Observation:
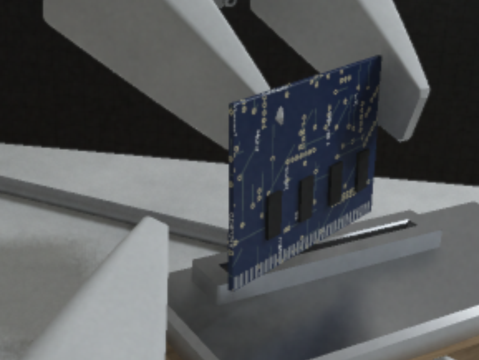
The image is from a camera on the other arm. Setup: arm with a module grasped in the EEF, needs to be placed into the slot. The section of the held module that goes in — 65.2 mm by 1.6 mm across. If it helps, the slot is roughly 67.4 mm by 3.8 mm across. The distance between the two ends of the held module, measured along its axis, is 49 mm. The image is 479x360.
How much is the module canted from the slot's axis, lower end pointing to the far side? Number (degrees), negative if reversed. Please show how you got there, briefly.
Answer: Lower end at (306, 247)
30 mm back along its center line: (311, 144)
If it were straight, that would be at (314, 145)
The difference has a component of 0.4 px to the far side
At about 1.3 px/mm, that's 0.4 / 1.3 = 0.3 mm
Its upper end leans asin(0.3 / 30) = 1° that way, so its lower end points to the near side
Answer: -1
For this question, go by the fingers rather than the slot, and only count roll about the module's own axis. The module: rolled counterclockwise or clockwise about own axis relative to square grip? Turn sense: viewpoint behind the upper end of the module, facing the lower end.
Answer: Counterclockwise
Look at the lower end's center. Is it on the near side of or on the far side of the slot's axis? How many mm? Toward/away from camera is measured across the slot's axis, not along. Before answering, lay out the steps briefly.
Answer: Lower end at (306, 247), slot at (324, 243)
Gap along the axis ≈ 6.2 mm
Pushed straight in, it lands at (305, 266)
Its miss has a component of 24.5 px to the near side
Scale that way ≈ 1.59 px/mm
Offset = 24.5 / 1.59 = 15.4 mm
Answer: Near side, 15.4 mm
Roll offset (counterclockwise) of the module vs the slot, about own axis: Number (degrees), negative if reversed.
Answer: 21
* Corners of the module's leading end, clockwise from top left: (231, 288), (364, 211), (369, 212), (236, 290)
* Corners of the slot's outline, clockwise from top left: (220, 264), (408, 220), (415, 225), (227, 270)
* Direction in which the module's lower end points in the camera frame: [-0.04, 0.92, 0.38]
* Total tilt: 2°
